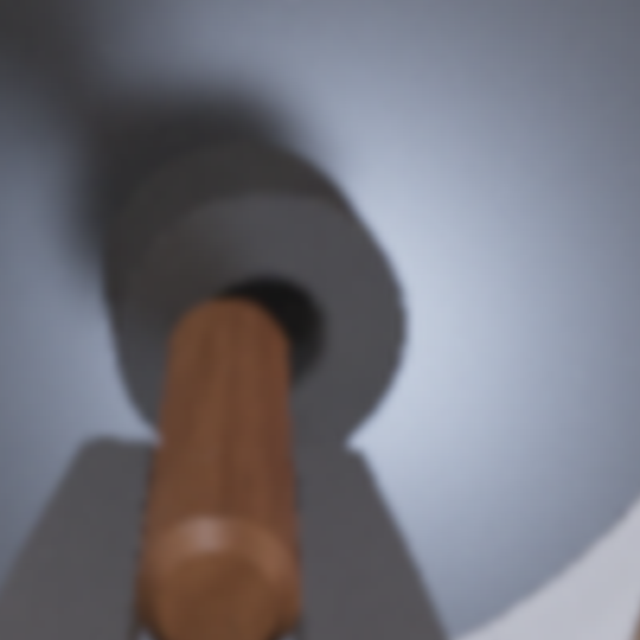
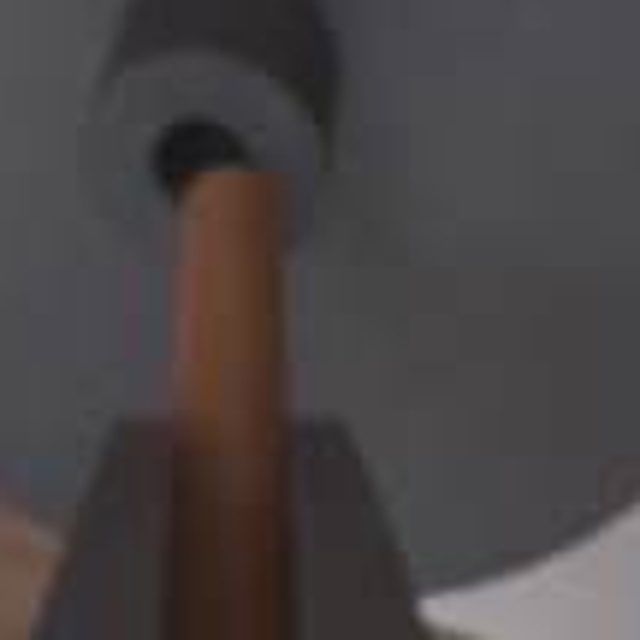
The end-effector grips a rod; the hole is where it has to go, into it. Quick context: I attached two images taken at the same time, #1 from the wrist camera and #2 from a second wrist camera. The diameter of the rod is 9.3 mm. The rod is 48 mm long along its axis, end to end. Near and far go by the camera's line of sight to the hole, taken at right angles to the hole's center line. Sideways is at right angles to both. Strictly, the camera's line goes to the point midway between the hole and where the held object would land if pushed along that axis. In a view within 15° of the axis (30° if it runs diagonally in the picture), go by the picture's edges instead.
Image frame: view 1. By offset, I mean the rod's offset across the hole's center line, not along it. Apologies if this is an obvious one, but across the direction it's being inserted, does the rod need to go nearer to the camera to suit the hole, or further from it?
further

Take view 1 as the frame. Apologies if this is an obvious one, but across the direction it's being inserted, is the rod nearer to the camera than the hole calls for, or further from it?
nearer

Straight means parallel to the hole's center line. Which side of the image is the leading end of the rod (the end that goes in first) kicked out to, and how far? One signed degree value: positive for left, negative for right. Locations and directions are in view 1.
-6°

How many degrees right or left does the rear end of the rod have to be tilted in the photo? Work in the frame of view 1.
6° right.

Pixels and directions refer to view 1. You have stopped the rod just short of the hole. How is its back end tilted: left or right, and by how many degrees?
Left, 6°

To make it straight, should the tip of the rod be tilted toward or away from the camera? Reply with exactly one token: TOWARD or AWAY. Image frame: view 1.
TOWARD

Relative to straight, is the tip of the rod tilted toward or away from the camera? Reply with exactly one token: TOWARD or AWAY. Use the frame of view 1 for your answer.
AWAY

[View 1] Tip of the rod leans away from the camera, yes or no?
Yes

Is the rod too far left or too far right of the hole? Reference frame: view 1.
left

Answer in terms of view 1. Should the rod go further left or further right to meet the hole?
right
